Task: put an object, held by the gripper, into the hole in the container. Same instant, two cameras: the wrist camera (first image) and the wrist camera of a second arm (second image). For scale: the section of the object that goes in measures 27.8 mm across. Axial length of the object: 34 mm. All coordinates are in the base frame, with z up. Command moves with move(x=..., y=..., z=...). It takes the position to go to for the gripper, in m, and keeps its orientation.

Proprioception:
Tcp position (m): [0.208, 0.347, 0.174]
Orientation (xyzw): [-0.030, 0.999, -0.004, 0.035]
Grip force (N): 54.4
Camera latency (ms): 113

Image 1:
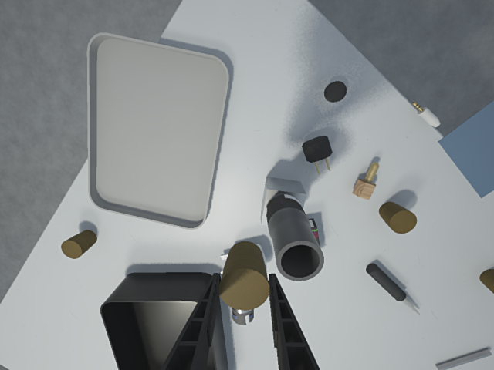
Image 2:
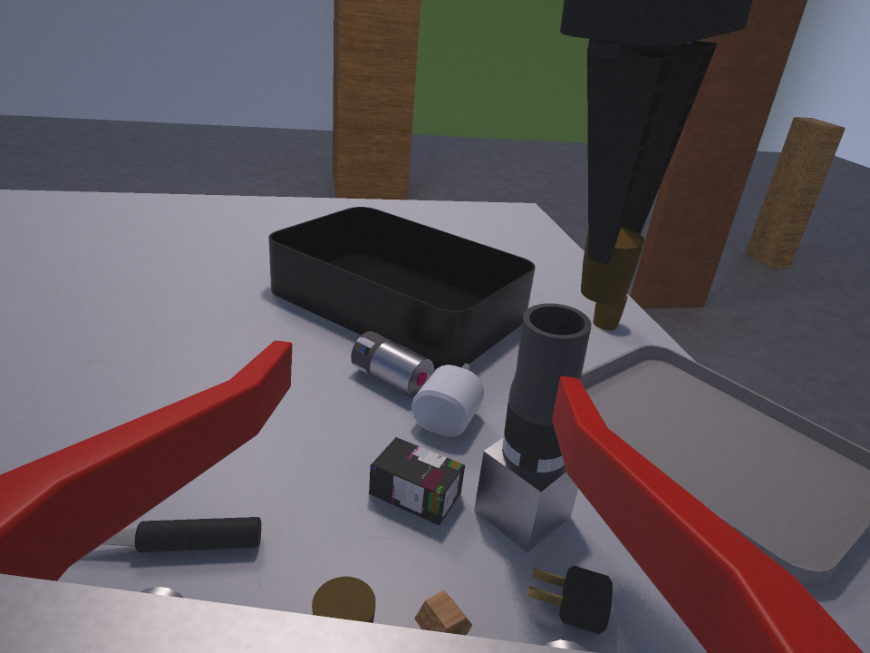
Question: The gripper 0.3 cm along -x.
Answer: move(x=0.205, y=0.347, z=0.174)
